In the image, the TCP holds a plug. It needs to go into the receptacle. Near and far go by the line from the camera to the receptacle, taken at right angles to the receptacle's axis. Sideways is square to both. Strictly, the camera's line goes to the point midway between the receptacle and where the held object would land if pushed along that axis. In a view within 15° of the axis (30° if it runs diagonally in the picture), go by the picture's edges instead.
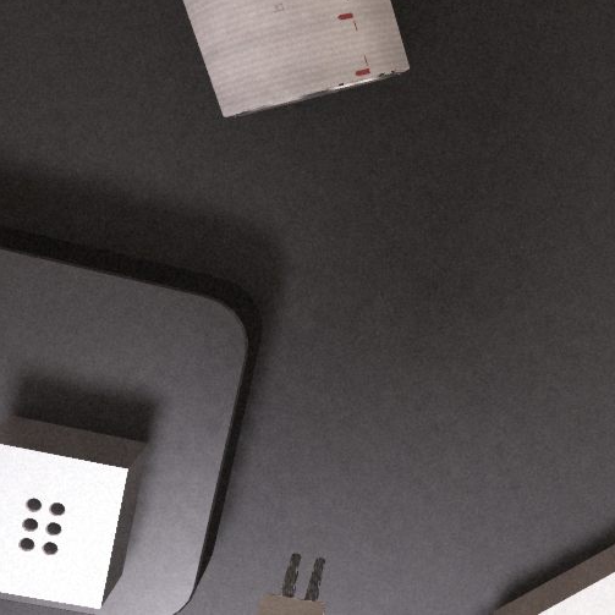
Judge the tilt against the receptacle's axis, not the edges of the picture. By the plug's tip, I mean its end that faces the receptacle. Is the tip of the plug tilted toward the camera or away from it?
toward

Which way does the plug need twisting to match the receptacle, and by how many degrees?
Clockwise, 2°

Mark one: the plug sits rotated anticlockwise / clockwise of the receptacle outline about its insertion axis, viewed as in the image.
anticlockwise

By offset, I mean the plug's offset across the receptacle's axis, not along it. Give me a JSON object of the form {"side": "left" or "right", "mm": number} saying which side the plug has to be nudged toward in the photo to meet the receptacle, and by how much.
{"side": "left", "mm": 27.2}

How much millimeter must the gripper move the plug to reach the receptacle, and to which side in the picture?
27.2 mm to the left
